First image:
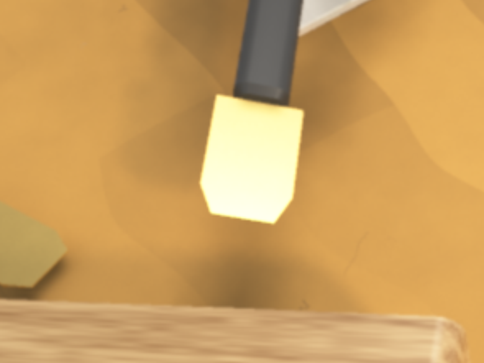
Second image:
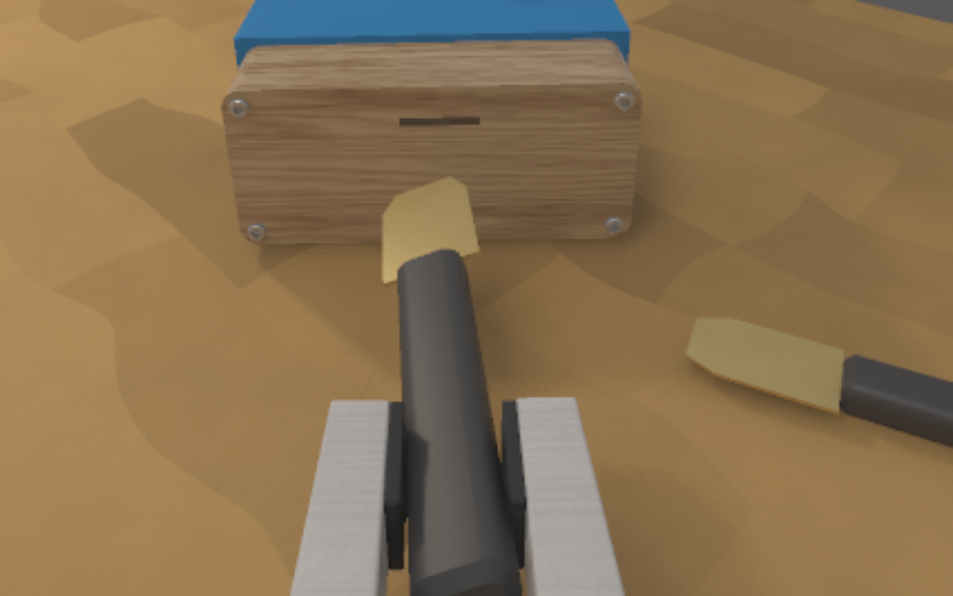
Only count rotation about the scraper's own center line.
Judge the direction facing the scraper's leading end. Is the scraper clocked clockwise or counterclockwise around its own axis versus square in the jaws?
clockwise

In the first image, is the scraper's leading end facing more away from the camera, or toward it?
toward

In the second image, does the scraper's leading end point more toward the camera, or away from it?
away

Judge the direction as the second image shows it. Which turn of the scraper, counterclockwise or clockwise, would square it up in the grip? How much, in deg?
19° clockwise

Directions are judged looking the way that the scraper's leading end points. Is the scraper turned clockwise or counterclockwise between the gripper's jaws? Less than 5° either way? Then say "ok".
counterclockwise
